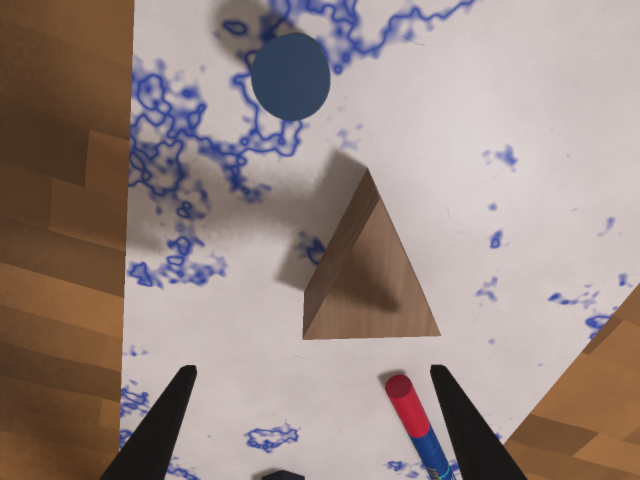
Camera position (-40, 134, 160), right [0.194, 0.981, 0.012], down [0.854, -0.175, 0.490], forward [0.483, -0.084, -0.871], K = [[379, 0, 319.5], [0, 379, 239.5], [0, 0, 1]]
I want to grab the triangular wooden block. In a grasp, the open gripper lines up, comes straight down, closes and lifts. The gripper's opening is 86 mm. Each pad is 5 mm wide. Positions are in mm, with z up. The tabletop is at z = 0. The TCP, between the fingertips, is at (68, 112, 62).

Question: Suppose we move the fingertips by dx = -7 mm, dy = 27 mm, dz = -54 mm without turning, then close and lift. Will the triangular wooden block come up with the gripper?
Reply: Yes

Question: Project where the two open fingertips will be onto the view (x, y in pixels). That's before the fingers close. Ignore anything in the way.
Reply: (277, 261) and (457, 262)

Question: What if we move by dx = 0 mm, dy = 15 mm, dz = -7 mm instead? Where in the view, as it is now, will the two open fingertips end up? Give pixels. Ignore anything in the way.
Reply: (240, 349) and (466, 349)

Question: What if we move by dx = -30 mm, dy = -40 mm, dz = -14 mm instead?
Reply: (76, 298) and (309, 298)

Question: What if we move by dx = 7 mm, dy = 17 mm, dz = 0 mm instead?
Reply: (248, 376) and (478, 375)

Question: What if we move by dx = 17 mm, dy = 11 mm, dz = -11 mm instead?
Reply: (244, 373) and (452, 372)
